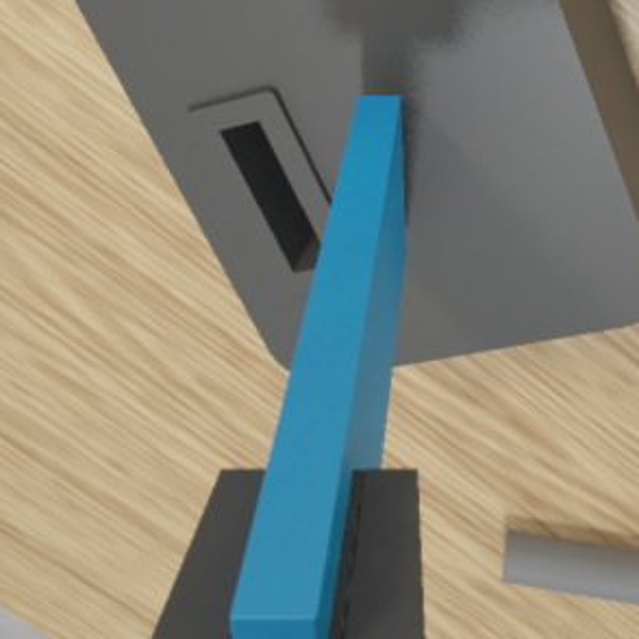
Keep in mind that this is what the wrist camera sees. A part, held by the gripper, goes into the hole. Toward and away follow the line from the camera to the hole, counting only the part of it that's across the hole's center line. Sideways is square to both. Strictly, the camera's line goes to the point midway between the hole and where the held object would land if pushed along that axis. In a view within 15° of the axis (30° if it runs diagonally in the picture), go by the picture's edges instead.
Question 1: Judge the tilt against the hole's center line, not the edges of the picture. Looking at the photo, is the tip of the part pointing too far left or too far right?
It's pointing too far left.

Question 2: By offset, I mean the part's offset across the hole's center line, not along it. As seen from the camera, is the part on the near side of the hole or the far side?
near

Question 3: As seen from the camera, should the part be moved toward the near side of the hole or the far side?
far

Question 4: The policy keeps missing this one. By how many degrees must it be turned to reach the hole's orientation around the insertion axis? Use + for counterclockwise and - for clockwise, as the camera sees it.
19.9°

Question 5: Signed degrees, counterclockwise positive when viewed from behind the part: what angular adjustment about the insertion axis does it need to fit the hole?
+19.9

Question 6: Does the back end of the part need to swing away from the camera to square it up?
Yes
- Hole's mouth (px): (276, 199)
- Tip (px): (383, 176)
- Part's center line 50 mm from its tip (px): (344, 405)
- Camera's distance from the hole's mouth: 18.1 cm
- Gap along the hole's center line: 0.25 cm
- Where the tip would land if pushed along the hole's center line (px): (386, 167)
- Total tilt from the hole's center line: 9.0 degrees
